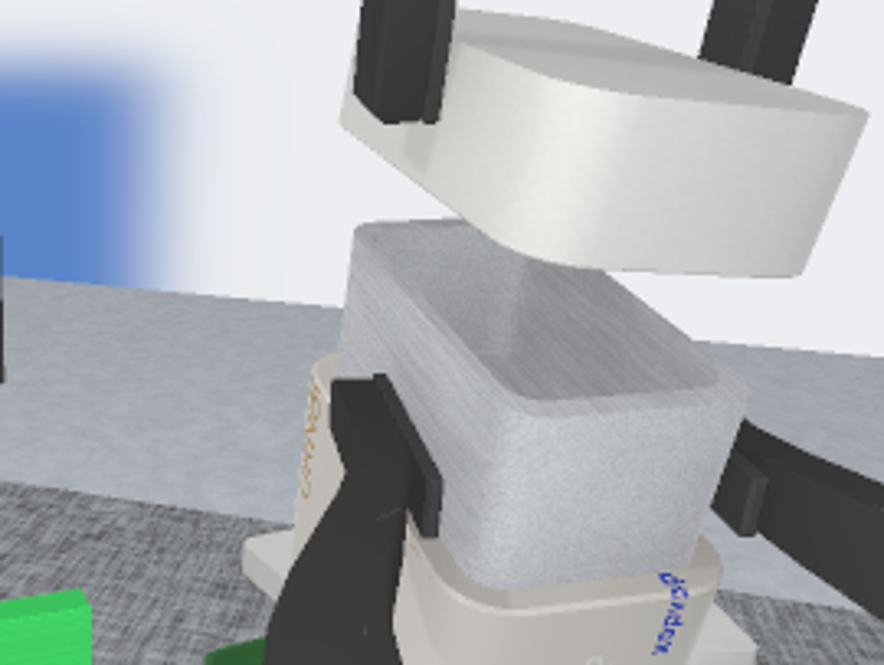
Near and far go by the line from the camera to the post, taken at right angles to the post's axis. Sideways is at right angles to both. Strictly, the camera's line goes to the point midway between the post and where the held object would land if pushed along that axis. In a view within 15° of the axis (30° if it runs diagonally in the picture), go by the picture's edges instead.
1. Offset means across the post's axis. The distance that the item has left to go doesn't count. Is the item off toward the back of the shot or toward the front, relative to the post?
Toward the back
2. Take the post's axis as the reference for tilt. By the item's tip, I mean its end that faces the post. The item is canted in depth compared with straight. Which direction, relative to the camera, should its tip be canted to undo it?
Away from the camera
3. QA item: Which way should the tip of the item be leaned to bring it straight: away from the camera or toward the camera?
The tip should be leaned 6° away from the camera.
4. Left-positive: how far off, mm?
1.8 mm
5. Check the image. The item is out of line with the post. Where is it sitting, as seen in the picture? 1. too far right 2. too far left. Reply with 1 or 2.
2
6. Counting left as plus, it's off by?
1.8 mm
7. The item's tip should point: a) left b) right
b
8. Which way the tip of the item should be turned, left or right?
It should be turned to the right.
